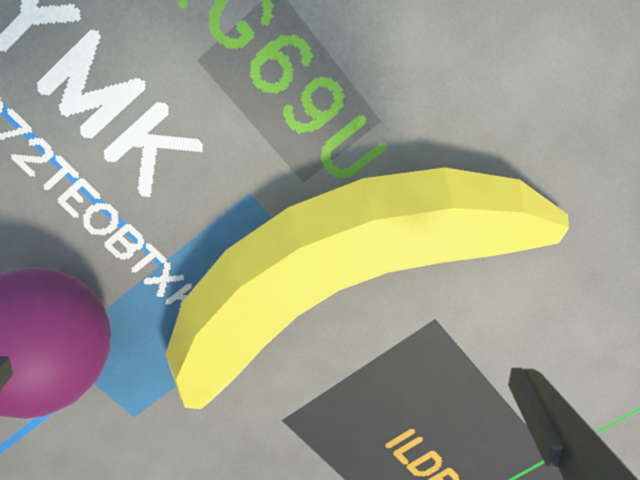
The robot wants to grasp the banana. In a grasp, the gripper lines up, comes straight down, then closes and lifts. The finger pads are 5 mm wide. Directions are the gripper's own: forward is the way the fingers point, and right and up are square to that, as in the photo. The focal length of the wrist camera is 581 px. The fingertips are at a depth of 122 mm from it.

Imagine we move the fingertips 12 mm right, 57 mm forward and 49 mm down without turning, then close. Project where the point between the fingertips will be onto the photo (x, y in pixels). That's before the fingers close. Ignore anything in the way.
[314, 387]

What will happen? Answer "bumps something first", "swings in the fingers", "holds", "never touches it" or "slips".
slips
